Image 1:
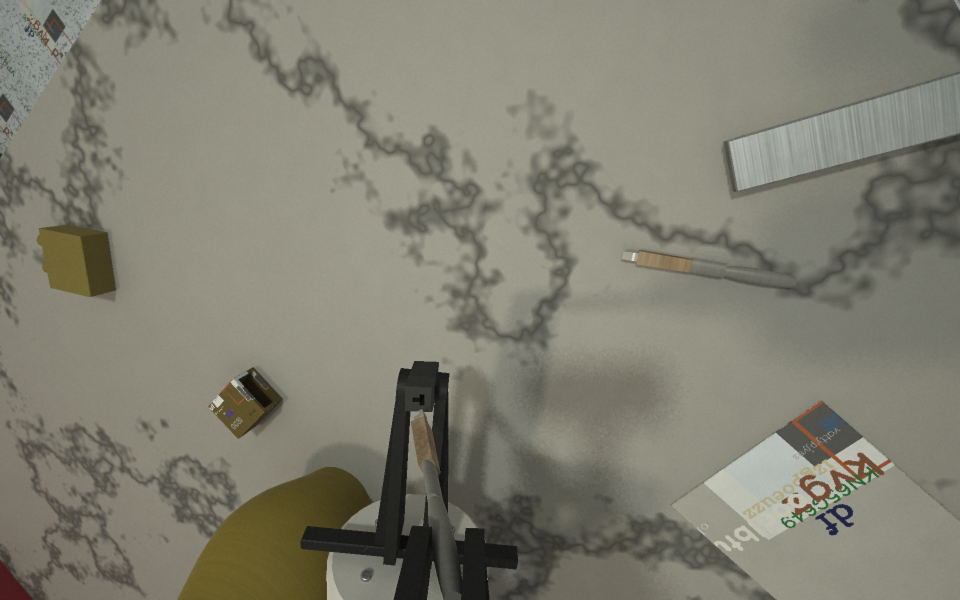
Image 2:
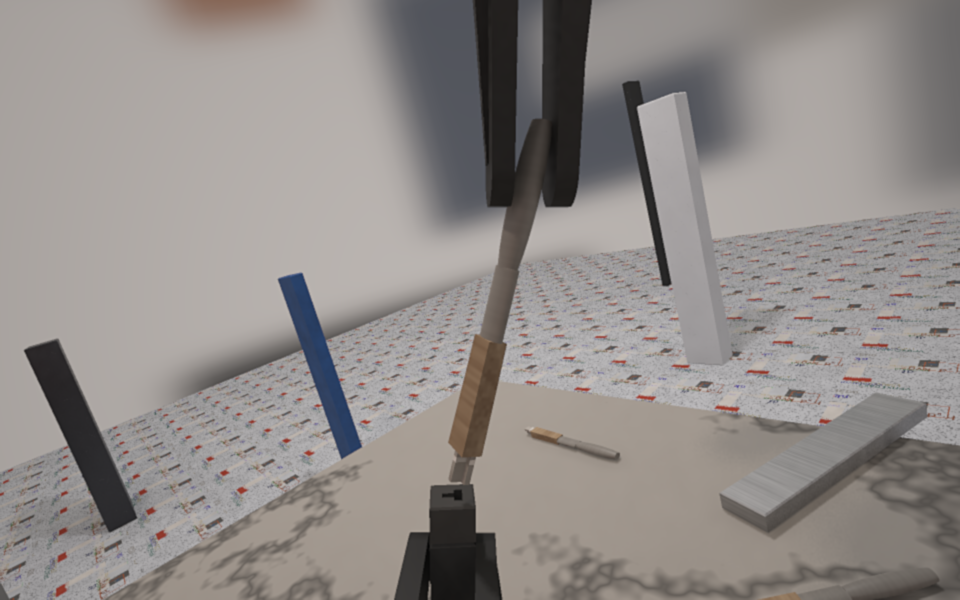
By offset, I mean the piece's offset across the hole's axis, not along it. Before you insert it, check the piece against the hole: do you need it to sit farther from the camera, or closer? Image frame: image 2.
Farther
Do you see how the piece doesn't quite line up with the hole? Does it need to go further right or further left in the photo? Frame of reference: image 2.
It needs to go further left.
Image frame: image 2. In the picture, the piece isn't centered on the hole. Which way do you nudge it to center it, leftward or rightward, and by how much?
Leftward, 1.1 mm
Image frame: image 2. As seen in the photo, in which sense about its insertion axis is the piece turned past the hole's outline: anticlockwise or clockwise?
anticlockwise
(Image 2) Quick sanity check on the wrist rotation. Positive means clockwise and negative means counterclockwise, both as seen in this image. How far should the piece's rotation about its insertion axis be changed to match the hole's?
26°
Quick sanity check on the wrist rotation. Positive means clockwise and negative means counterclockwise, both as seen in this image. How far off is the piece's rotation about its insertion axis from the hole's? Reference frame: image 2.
-26°
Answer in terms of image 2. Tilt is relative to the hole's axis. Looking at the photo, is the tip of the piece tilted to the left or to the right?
To the left.
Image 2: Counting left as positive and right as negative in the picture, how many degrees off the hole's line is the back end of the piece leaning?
-13°
